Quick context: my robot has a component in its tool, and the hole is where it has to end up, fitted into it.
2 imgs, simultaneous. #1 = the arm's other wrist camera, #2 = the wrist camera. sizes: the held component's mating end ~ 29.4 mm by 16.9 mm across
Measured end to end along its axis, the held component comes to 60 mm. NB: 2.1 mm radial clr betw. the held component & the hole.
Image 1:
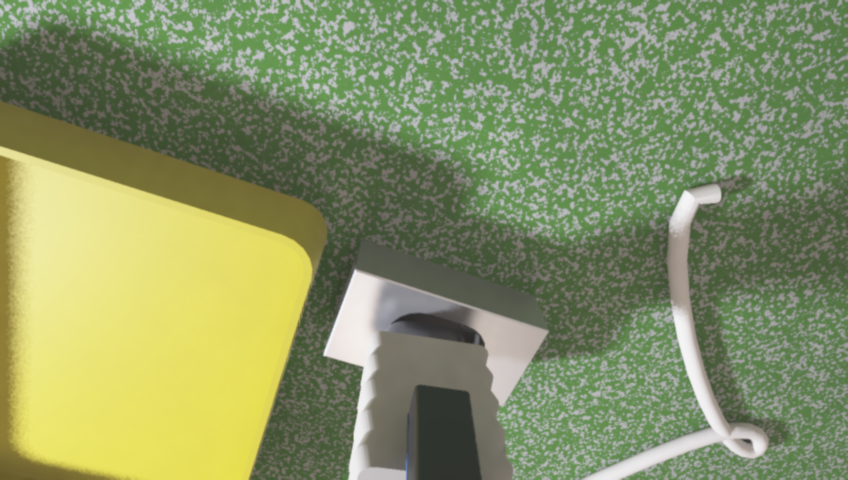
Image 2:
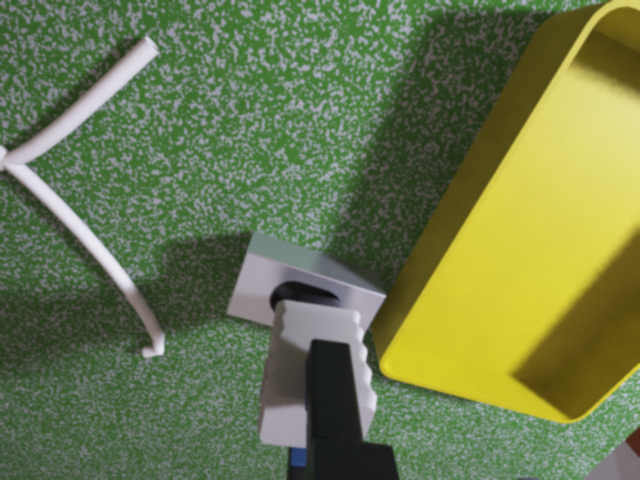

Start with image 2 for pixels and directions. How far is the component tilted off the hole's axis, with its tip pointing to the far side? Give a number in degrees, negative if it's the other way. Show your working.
If it were straight, the component would be seen about 38° from end-on
It's seen about 38° from end-on
Its rear end leans 38 - 38 = 0°
Answer: 0

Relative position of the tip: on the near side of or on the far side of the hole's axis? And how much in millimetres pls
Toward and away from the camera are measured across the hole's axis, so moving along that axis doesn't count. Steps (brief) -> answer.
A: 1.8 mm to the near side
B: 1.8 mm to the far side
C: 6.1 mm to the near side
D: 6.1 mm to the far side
Image 2: tip at (314, 308), hole at (305, 304)
Image 1: tip at (423, 342), hole at (435, 345)
Let g be the gap along the axis, d the offset away from image 2's camera, and s the offset to the right in image 2
s ≈ 4.3 mm
In image 2 it looks 1.9 mm out along the axis: 0.61 g + 0.79 d - 0.02 s = 1.9
In image 1 it looks -1.1 mm out along the axis: 0.62 g - 0.78 d - 0.06 s = -1.1
Solving: g = 0.9 mm, d = 1.8 mm
Answer: B

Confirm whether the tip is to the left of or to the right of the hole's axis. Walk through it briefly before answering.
Tip at (314, 308), hole at (305, 304)
Gap along the axis ≈ 0.9 mm
Pushed straight in, it lands at (314, 307)
Its miss has a component of 8.8 px right
Scale that way ≈ 2.05 px/mm
Offset = 8.8 / 2.05 = 4.3 mm
Answer: Right

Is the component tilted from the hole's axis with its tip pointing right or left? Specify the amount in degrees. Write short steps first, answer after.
Tip at (314, 308)
20 mm back along its center line: (314, 337)
If it were straight, that would be at (314, 337)
The difference has a component of 0.0 px left
At about 2.31 px/mm, that's 0.0 / 2.31 = 0.0 mm
Its rear end leans asin(0.0 / 20) = 0° that way
Answer: 0°

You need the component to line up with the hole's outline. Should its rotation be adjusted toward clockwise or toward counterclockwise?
It should be adjusted toward clockwise.

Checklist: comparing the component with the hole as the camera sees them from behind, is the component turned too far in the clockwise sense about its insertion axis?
No
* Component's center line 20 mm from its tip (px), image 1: (424, 384)
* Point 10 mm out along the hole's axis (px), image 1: (436, 364)
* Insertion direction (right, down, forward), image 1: [-0.02, -0.44, 0.90]
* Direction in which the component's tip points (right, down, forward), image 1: [-0.02, -0.44, 0.90]
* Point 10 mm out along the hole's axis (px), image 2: (305, 318)
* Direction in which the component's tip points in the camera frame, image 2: [-0.02, -0.44, 0.90]
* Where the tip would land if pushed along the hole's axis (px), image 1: (423, 341)

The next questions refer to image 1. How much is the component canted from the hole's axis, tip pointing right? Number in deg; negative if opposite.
0
